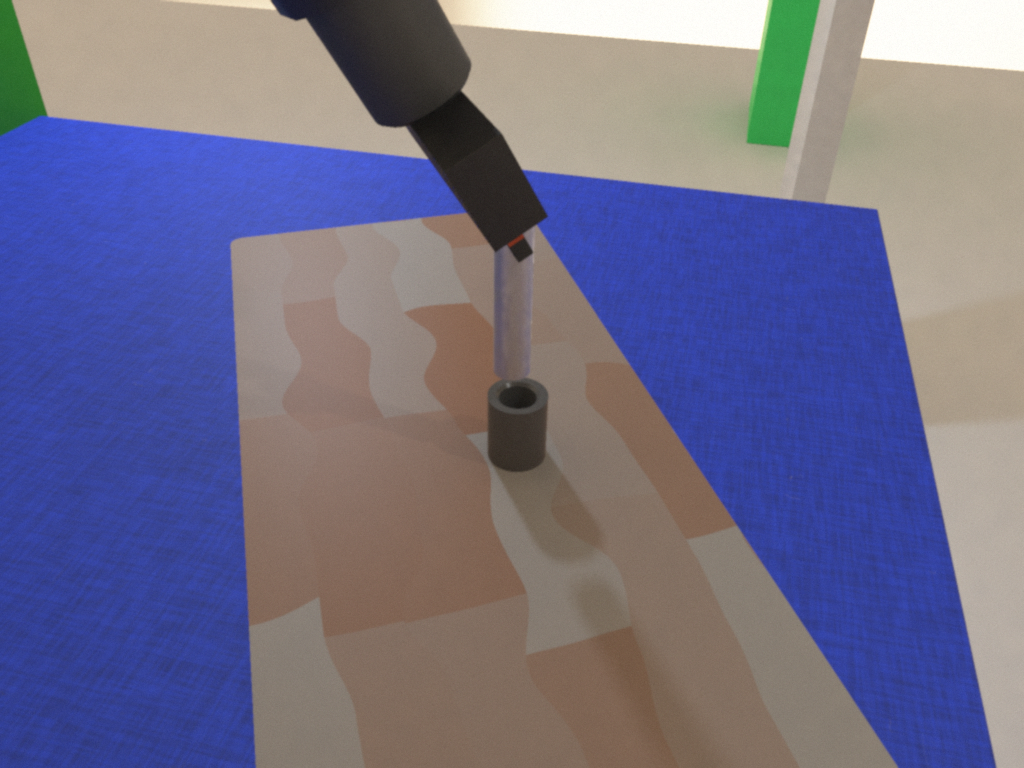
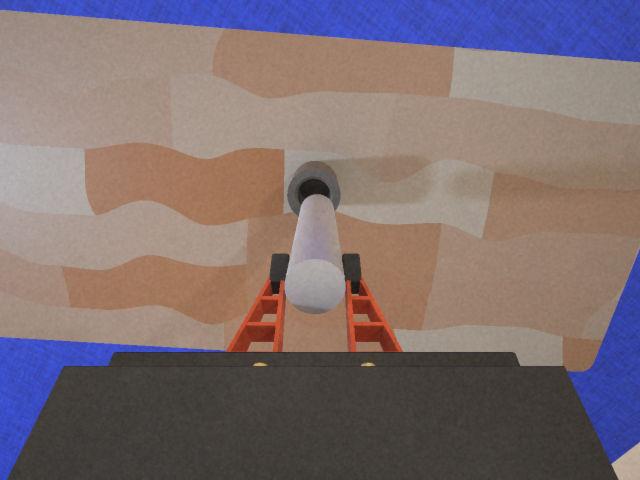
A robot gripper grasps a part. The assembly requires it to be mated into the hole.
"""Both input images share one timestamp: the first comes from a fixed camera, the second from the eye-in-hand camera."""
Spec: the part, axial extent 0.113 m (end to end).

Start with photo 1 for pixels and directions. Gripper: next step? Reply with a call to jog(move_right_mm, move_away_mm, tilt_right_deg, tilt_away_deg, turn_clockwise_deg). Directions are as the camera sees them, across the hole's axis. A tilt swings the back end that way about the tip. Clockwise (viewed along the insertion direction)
jog(4.1, 4.4, 0, 0, 0)
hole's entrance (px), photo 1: x=517, y=395
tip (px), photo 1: x=511, y=369
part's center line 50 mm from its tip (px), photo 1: x=513, y=300
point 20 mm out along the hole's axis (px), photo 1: x=518, y=369
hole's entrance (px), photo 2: x=313, y=195
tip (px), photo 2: x=317, y=210
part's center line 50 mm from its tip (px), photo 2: x=316, y=234
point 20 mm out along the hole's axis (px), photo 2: x=313, y=201
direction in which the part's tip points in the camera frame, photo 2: [0.00, -0.33, 0.94]
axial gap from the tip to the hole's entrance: 23.3 mm
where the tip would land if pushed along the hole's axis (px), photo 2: x=317, y=202
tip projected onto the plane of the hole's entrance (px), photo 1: x=511, y=399
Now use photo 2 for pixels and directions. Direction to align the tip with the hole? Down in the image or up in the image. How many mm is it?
up, 5.4 mm
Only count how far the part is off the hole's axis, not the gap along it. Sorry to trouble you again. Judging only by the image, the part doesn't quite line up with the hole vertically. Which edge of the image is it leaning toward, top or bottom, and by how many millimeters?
Bottom, 5.4 mm
